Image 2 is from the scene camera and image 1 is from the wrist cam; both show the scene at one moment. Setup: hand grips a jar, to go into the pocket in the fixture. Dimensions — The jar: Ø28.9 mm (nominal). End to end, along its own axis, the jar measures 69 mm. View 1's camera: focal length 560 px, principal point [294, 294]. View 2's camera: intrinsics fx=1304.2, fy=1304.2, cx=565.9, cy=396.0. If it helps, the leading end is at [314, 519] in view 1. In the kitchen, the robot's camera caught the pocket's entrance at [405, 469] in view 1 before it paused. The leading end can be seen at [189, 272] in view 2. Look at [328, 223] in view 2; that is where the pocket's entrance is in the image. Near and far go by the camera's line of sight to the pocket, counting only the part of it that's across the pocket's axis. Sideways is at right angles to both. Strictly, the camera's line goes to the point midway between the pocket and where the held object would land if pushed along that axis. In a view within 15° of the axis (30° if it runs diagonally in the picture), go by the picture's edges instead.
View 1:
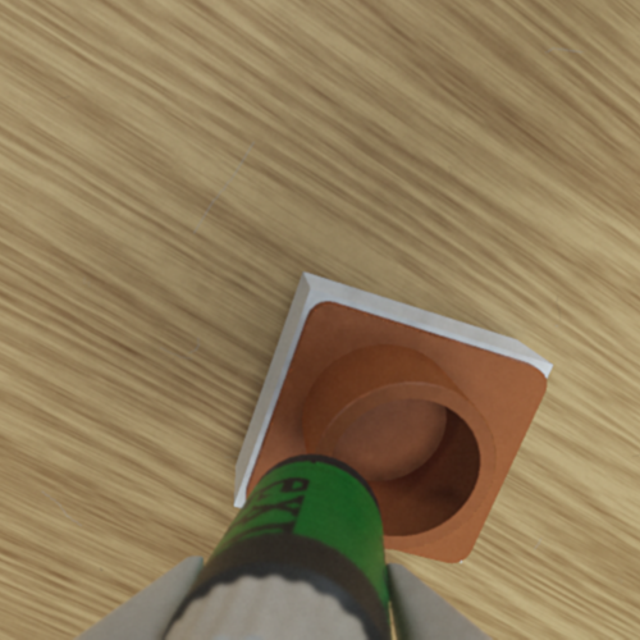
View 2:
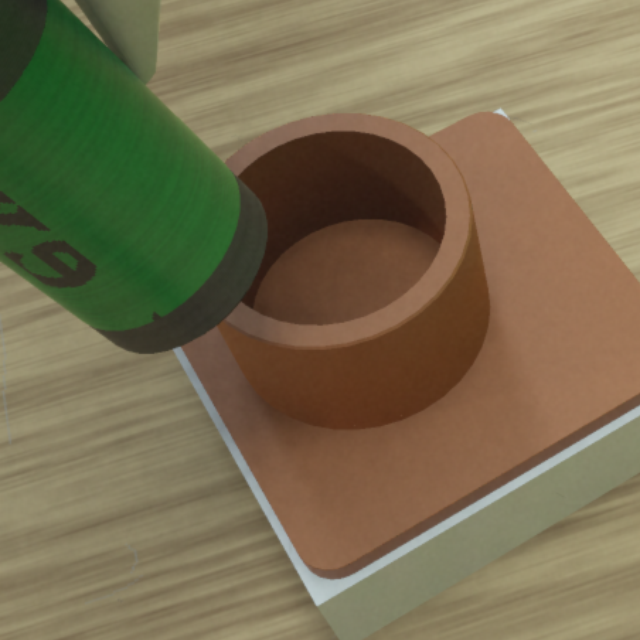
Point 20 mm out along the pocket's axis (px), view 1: [430, 521]
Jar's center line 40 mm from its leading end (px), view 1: [289, 619]
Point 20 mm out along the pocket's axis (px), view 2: [299, 144]
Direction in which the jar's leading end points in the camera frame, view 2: [0.39, 0.45, 0.80]
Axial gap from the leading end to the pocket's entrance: 16.3 mm
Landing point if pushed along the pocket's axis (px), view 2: [222, 330]
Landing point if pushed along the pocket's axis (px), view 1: [306, 476]

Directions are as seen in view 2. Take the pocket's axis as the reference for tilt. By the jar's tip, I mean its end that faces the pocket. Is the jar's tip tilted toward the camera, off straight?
Yes.

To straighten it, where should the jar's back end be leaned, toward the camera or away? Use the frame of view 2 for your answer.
It should be leaned toward the camera.

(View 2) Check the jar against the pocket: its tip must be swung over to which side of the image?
Left

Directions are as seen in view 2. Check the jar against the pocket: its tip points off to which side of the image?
Right

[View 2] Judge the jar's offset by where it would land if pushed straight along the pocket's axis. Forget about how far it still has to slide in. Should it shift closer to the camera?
No

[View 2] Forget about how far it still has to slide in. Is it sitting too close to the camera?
Yes

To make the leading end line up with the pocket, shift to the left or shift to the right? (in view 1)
Right

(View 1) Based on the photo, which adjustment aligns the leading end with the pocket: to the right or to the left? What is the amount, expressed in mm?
Right, 23.6 mm
